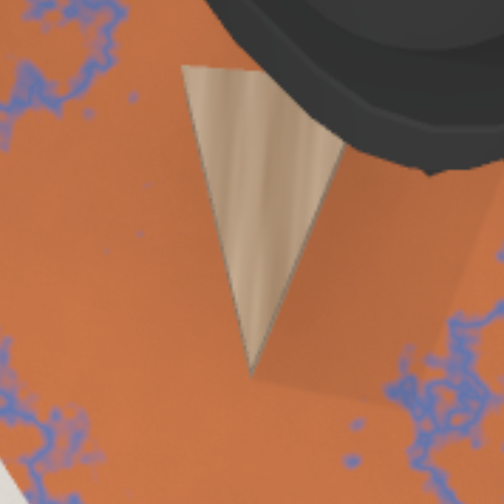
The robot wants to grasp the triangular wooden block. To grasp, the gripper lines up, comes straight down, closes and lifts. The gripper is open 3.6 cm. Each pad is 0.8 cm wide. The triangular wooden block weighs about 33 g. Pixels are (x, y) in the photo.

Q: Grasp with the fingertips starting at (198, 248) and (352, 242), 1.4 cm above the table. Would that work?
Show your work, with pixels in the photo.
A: Way in: clear.
The fingers overlap it by 2.7 cm from their tips.
Width at the pads: 2.2 cm
Once gripped, the pads press on it about 20° from head-on.
Weight: about 33 g
Center of mass: (266, 184), 1.3 cm horizontally from the middle of where it's gripped
The pads can hold that.
Answer: Yes
